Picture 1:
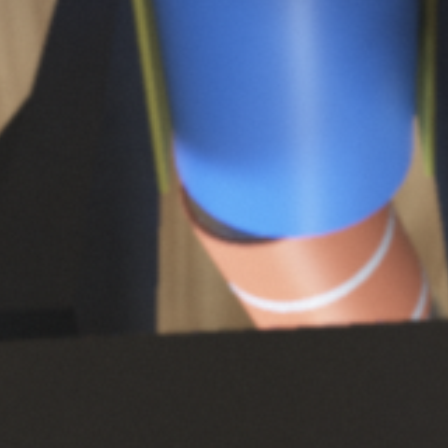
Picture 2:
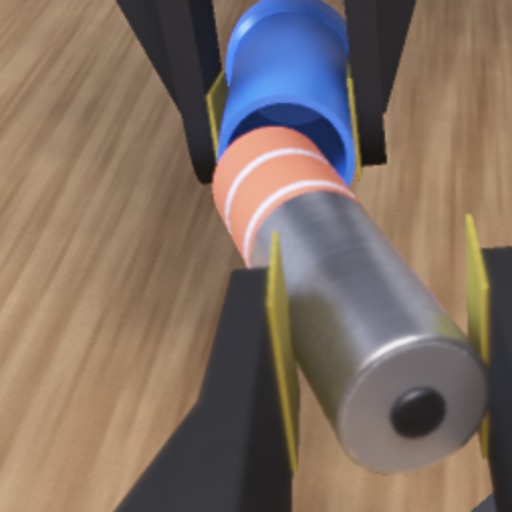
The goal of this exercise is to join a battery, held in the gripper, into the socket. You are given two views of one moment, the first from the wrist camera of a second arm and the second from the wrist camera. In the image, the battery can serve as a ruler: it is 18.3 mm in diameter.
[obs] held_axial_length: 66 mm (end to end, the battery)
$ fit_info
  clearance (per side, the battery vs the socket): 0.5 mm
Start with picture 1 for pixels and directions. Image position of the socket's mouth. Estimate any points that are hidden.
(293, 141)
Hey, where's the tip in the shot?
(267, 165)
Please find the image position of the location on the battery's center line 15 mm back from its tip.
(317, 253)
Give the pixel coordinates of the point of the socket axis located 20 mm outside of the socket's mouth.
(301, 267)
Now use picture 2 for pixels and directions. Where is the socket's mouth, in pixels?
(286, 161)
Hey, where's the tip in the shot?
(269, 183)
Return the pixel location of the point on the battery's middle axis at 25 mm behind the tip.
(314, 252)
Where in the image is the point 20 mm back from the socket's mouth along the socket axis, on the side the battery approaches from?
(282, 221)
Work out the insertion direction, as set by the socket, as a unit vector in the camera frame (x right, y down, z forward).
[0.00, -0.63, 0.78]
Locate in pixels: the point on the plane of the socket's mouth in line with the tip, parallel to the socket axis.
(270, 170)
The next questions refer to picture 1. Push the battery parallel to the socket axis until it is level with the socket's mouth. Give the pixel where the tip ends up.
(264, 133)
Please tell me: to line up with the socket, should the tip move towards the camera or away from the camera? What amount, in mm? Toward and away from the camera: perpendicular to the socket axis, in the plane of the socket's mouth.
1.2 mm towards
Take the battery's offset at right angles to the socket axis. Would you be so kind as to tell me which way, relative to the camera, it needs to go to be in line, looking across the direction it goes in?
Toward the camera
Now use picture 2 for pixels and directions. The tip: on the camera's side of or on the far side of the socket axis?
far side
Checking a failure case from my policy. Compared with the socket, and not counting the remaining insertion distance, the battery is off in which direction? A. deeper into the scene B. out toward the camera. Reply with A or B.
A
